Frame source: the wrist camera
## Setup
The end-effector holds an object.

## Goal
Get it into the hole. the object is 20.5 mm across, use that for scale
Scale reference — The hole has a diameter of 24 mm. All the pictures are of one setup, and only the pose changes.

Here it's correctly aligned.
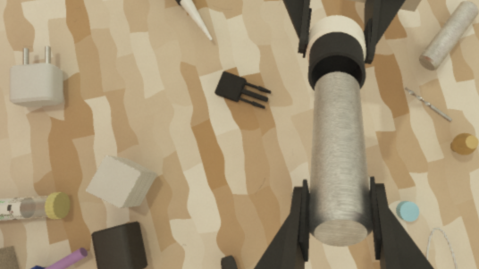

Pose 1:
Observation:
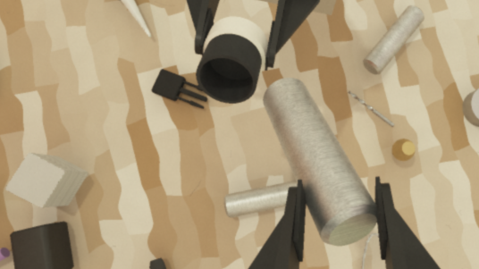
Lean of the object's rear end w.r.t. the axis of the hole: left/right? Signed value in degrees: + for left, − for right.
-21

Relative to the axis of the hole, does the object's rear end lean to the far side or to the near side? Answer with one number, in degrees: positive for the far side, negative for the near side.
-8
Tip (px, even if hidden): (284, 94)
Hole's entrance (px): (226, 80)
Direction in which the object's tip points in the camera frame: [-0.36, -0.65, 0.66]

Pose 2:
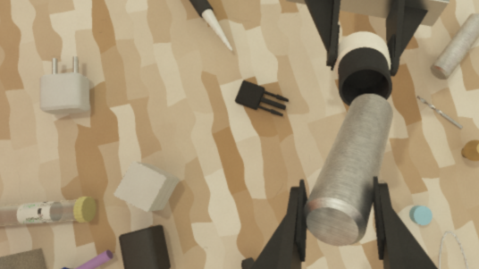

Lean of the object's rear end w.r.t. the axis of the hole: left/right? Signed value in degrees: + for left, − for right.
+13

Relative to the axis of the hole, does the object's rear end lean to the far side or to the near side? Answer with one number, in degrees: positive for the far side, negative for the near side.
-13
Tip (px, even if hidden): (371, 111)
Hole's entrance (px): (365, 89)
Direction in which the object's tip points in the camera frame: [0.28, -0.53, 0.80]

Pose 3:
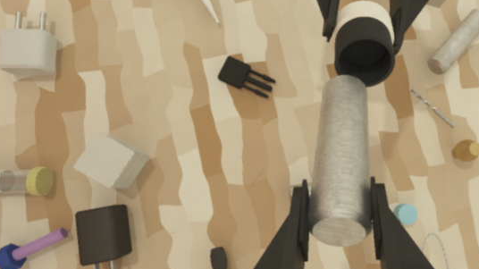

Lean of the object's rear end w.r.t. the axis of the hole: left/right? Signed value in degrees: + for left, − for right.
+2

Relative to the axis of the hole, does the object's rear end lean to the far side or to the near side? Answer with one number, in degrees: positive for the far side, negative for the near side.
-1
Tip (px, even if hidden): (344, 91)
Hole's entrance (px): (364, 63)
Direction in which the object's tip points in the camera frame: [0.07, -0.68, 0.73]

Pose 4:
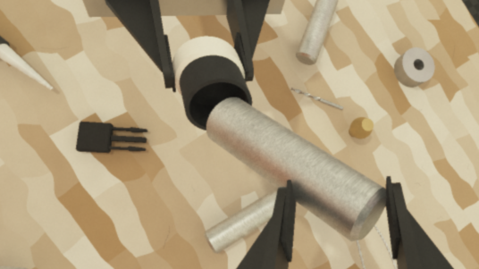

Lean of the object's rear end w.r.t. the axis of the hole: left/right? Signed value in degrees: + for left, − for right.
-29

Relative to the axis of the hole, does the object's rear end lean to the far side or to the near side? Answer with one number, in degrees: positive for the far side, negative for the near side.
+2
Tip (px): (223, 118)
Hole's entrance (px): (219, 106)
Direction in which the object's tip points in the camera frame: [-0.77, -0.46, 0.44]

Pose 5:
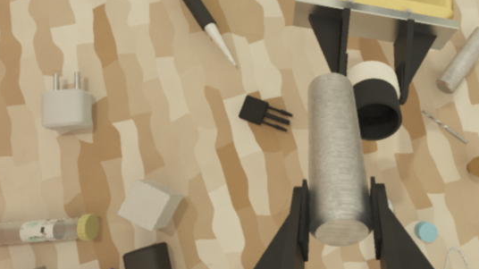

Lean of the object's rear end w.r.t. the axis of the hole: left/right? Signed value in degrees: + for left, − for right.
-3
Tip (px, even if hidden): (330, 88)
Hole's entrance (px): (374, 121)
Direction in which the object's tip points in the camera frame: [-0.03, -0.70, 0.71]

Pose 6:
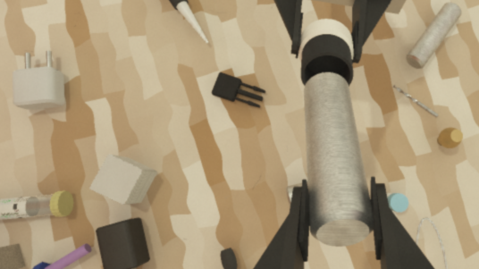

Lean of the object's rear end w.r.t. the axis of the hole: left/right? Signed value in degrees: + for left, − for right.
-3

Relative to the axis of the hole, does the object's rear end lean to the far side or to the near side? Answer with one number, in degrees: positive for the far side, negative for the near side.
0
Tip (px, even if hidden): (326, 88)
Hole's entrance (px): (327, 75)
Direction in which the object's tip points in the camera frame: [-0.06, -0.70, 0.71]

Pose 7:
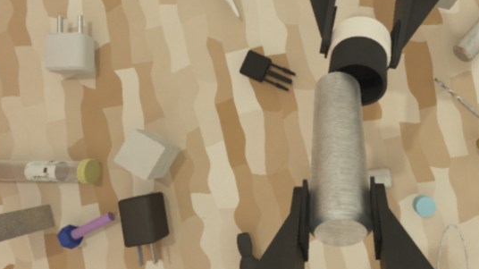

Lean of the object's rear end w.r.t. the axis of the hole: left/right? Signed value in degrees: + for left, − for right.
-6

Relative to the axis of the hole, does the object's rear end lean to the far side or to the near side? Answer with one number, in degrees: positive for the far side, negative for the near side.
-6
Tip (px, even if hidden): (337, 88)
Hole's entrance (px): (356, 85)
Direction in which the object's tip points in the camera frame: [0.02, -0.71, 0.71]
